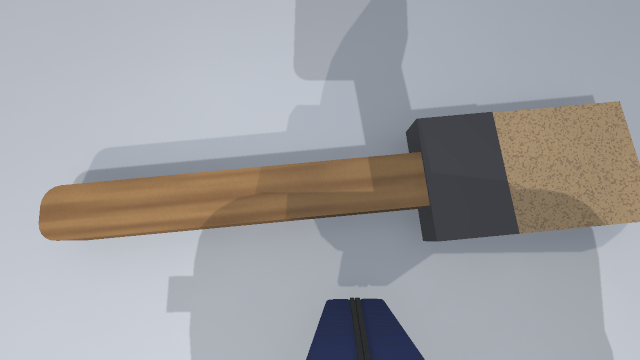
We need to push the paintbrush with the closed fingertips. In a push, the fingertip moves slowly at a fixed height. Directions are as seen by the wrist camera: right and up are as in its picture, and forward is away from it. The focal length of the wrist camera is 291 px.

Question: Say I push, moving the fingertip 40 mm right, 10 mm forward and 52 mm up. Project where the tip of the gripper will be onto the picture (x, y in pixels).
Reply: (466, 146)

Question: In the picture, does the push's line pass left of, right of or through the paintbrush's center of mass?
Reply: Right of it

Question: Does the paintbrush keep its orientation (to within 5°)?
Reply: No.

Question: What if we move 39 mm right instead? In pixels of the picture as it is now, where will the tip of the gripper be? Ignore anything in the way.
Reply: (478, 306)

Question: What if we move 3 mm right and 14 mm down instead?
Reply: (363, 350)

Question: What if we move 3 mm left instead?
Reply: (344, 306)

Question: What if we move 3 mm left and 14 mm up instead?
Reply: (344, 263)

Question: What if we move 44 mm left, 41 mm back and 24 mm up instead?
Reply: (130, 268)
